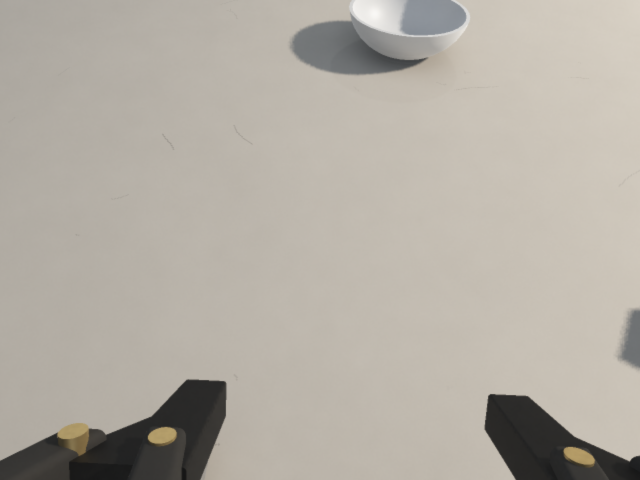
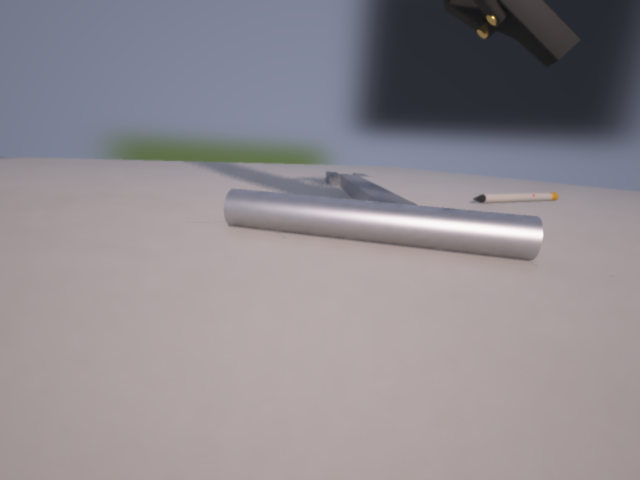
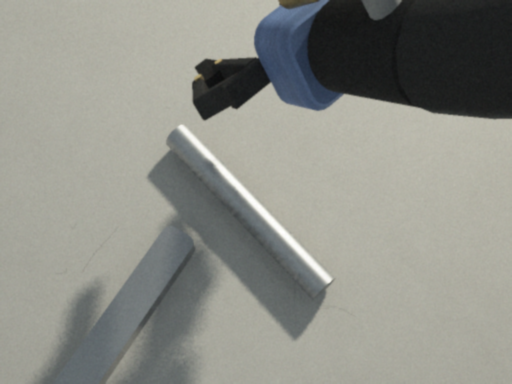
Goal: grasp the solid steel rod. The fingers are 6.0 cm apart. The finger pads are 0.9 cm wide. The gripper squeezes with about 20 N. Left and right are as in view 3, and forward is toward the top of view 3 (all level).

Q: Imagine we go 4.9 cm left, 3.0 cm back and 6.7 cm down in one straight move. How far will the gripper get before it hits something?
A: All the way
